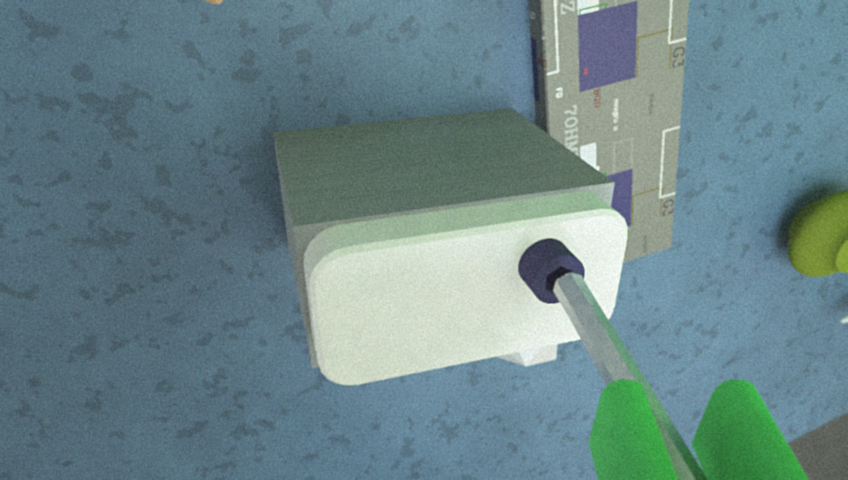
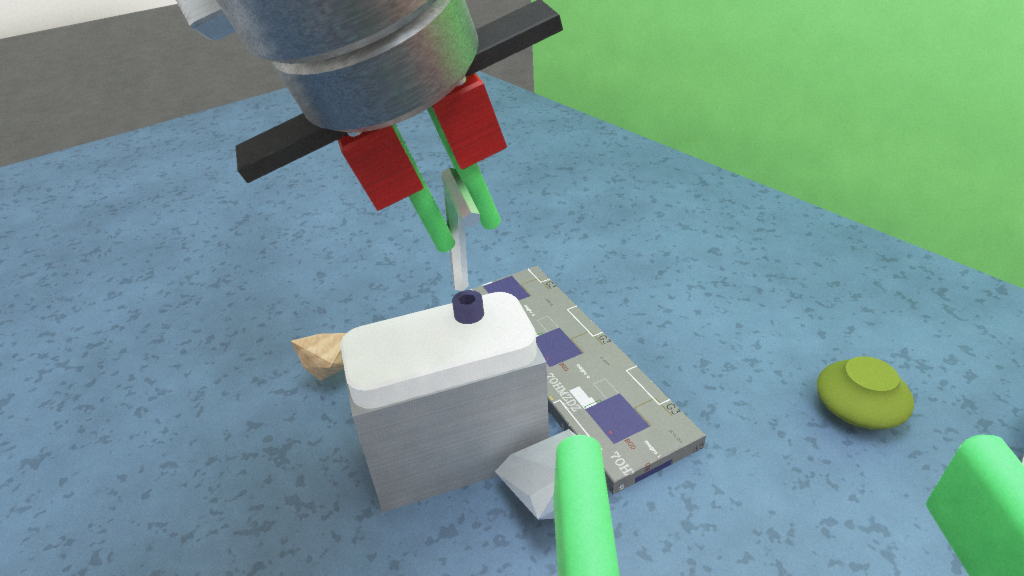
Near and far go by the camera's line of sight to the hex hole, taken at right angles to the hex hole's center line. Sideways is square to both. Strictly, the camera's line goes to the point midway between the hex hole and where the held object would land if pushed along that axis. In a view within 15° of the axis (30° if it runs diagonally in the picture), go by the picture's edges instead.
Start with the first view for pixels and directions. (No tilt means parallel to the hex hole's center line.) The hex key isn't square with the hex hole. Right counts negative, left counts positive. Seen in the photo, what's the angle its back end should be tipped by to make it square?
-9°

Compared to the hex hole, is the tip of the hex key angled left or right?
Right.

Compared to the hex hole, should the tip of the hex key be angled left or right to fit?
Left.

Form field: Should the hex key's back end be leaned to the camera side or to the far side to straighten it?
The back end should be leaned 11° to the camera side.

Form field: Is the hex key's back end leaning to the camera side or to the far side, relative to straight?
The back end leans 11° to the far side.

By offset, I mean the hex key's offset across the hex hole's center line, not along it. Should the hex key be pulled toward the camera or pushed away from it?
pushed
